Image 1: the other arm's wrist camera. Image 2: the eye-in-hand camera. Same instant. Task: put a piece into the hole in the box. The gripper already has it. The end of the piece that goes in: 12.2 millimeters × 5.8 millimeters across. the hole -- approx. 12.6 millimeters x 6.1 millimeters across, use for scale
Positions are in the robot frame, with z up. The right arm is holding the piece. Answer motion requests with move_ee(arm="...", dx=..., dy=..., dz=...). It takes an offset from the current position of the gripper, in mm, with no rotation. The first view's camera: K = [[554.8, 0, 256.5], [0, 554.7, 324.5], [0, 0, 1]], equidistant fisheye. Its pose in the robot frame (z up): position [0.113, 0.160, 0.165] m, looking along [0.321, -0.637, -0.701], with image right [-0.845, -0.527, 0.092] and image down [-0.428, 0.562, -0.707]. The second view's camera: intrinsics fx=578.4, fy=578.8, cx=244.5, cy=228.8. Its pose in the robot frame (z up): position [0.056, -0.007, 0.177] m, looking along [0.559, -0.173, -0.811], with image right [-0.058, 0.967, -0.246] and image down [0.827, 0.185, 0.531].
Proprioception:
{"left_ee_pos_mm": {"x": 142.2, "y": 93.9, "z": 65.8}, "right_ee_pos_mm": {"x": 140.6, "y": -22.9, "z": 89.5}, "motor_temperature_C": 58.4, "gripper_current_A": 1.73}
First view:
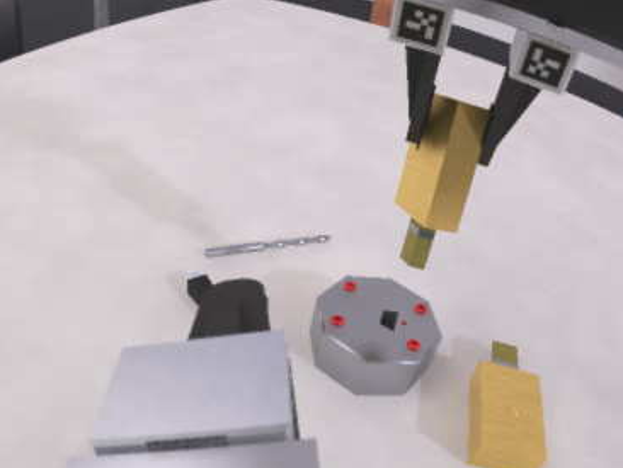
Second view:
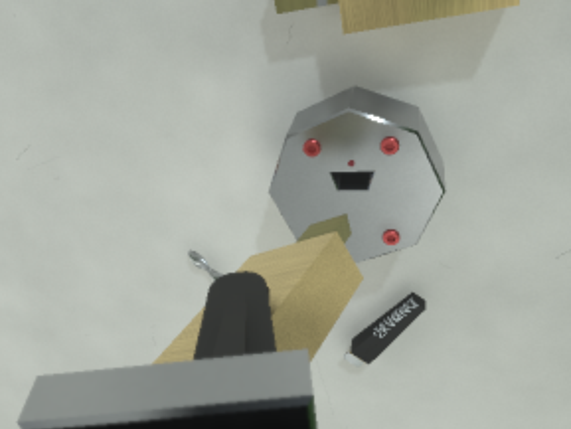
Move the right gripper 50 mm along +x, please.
move_ee(arm="right", dx=50.0, dy=0.0, dz=0.0)

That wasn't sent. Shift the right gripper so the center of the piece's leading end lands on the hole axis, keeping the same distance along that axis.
move_ee(arm="right", dx=0.4, dy=2.3, dz=0.0)
